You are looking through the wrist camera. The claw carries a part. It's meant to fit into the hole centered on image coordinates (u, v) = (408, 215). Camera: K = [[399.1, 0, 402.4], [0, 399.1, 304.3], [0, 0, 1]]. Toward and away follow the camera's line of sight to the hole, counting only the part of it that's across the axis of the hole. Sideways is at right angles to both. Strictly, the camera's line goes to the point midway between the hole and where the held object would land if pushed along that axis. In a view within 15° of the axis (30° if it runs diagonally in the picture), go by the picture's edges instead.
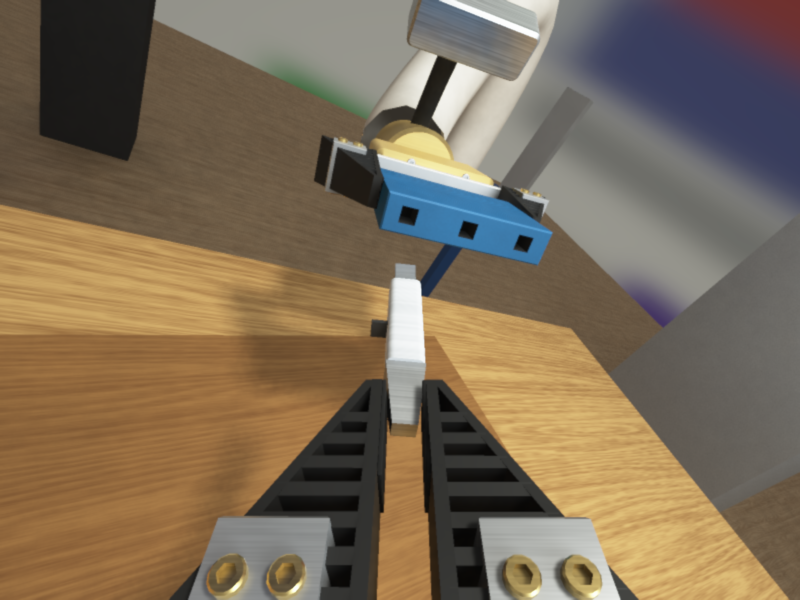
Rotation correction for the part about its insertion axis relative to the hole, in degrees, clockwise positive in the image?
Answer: +9
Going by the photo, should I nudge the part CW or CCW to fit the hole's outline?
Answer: Nudge it 9° CW.
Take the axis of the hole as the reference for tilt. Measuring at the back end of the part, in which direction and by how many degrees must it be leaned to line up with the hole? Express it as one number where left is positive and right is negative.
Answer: -10°
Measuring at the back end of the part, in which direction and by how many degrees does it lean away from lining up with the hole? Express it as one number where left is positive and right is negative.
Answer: +10°
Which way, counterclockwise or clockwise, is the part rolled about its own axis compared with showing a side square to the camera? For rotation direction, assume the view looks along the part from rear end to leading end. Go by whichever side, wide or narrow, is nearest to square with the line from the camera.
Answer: clockwise
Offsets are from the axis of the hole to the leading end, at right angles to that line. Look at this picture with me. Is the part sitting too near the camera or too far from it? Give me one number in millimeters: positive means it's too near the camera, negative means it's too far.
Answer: -7.3 mm
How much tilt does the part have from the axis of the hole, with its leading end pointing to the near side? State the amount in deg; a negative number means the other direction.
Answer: 4
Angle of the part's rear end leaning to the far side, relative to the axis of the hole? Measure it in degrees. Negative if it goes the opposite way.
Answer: 4
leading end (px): (404, 272)
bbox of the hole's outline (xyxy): [397, 205, 419, 226]
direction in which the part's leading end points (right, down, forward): [0.00, -0.59, 0.81]
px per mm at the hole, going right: 2.5
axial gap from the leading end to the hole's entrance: 32.6 mm
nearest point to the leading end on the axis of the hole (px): (422, 242)
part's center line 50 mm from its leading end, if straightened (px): (433, 355)
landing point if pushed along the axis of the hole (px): (393, 241)
